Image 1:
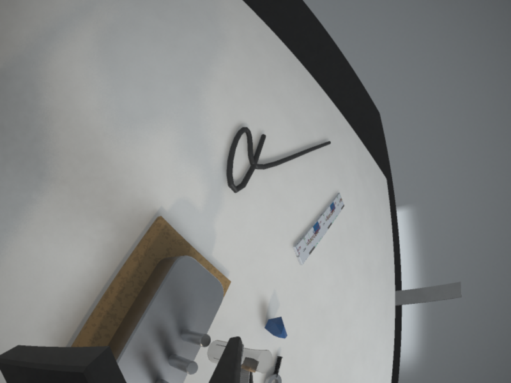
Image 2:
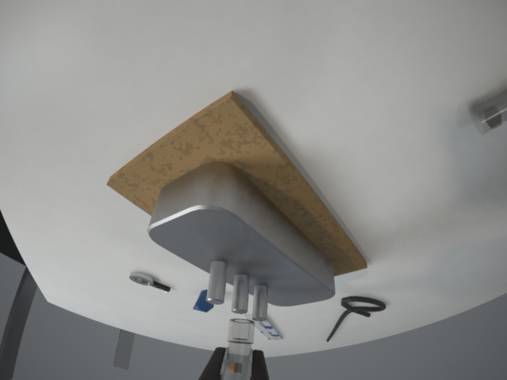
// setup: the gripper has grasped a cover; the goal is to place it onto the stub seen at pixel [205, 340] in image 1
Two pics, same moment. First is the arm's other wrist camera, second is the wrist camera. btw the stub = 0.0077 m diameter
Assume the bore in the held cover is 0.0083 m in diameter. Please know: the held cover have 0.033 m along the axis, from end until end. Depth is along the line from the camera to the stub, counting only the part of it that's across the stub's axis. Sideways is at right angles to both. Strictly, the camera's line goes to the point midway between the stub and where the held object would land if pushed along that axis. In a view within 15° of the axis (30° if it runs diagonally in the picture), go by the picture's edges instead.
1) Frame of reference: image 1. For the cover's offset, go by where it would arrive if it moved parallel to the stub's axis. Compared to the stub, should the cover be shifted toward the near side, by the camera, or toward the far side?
Toward the near side, 8.7 mm.

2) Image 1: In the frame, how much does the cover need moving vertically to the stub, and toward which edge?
4.4 mm, toward the top edge

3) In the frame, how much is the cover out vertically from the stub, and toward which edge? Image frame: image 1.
4.4 mm, toward the bottom edge

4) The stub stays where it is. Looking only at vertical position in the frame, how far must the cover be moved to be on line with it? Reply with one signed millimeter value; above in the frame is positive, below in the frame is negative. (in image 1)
+4.4 mm

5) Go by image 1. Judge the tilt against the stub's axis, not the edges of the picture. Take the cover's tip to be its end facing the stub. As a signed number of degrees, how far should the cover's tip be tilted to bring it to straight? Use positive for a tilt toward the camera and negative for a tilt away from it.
-2°
